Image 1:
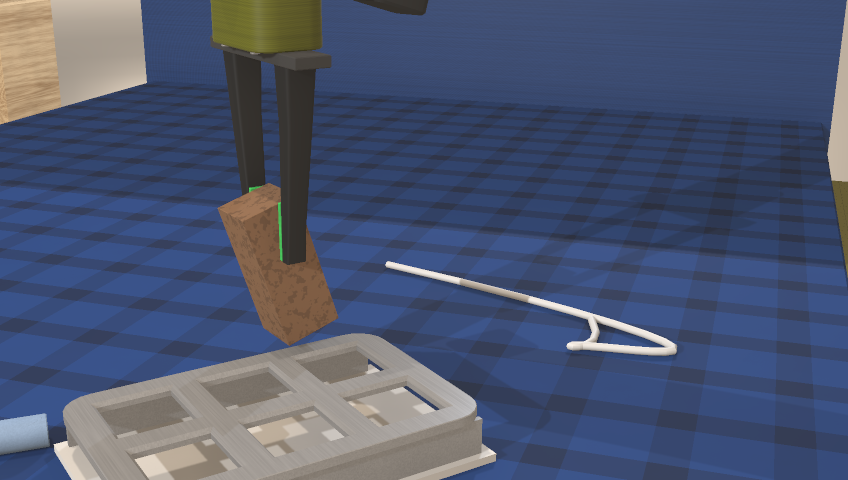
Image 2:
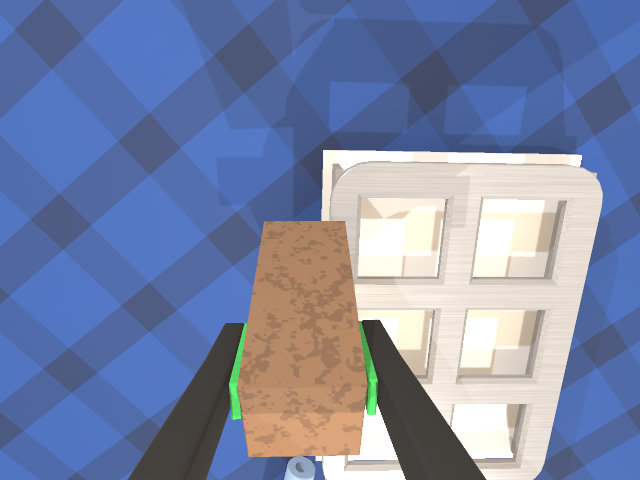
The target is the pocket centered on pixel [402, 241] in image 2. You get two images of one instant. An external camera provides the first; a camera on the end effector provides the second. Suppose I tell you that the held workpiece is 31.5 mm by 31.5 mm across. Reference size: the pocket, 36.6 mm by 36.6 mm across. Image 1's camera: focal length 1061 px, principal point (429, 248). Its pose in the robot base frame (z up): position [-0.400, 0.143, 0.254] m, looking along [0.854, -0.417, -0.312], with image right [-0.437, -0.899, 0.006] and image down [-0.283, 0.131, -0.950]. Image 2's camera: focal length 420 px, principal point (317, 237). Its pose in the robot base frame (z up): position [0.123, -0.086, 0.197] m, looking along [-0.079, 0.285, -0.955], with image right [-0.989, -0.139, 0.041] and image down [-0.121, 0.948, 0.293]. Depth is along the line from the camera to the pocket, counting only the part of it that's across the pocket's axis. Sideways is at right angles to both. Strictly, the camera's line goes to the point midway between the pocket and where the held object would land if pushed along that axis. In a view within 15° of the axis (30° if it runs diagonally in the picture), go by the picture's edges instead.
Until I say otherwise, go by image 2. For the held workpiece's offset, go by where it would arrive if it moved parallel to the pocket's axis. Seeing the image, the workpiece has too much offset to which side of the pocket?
The left

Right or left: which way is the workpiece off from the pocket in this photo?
It's off to the left.

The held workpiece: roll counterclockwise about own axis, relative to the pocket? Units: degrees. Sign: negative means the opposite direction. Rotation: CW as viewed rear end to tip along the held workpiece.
1

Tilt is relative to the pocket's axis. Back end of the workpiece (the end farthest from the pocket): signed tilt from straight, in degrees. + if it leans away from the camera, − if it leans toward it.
16°

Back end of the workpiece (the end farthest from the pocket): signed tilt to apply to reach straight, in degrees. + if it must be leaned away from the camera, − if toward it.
-16°

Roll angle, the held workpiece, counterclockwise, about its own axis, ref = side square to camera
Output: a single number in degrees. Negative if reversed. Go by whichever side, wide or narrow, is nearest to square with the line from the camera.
1

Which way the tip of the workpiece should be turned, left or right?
It should be turned to the left.

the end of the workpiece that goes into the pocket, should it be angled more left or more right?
left
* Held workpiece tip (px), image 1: (300, 323)
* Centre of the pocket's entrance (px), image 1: (342, 361)
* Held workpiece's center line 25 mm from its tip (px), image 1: (286, 284)
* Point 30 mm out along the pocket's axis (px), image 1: (341, 307)
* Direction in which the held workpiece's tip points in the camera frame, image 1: [0.25, 0.86, 0.44]
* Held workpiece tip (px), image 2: (305, 253)
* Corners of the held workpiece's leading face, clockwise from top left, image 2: (264, 220), (345, 220), (342, 282), (269, 282)
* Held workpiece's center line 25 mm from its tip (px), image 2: (304, 294)
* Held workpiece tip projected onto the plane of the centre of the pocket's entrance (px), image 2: (304, 247)
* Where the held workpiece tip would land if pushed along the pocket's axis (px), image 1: (301, 336)

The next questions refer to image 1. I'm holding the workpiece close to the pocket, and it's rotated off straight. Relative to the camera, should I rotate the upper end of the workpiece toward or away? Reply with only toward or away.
away
